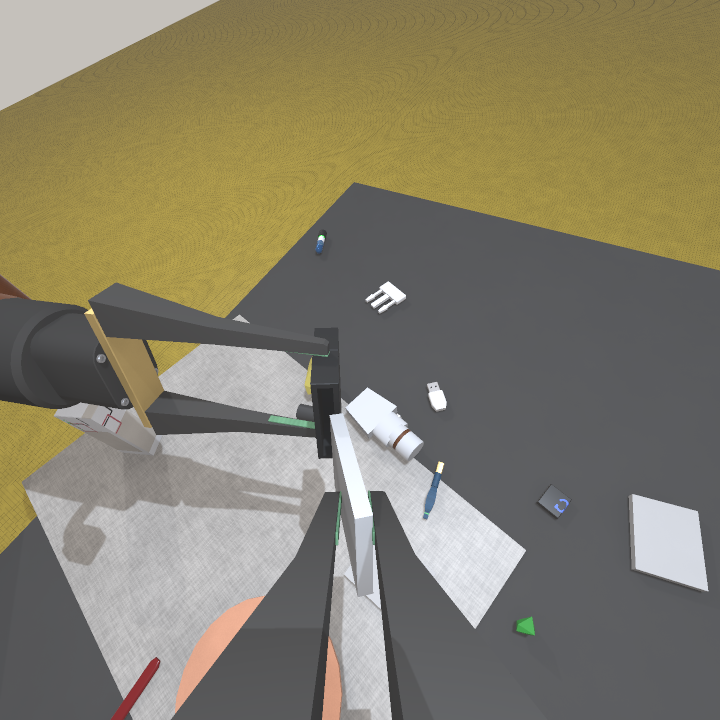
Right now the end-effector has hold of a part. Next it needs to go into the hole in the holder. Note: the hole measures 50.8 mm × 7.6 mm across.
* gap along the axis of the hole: 4.6 mm
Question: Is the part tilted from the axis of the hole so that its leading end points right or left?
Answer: left
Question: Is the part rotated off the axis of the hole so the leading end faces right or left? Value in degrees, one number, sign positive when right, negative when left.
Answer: -9
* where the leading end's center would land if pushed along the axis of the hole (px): (338, 444)
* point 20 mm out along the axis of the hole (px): (327, 456)
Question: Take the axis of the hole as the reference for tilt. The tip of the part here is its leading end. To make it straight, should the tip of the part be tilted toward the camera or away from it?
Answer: The tip should be tilted 10° toward the camera.
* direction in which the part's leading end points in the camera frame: [-0.22, -0.47, 0.86]
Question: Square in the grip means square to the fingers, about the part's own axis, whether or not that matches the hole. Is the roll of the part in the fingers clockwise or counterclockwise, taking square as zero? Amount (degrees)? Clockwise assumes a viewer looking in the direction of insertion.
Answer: counterclockwise, 1°
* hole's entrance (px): (327, 424)
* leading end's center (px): (338, 451)
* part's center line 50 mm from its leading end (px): (358, 532)
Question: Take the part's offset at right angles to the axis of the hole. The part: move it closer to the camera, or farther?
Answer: Closer
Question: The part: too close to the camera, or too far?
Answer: Too far
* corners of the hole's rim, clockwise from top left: (316, 388), (332, 388), (336, 455), (323, 455)
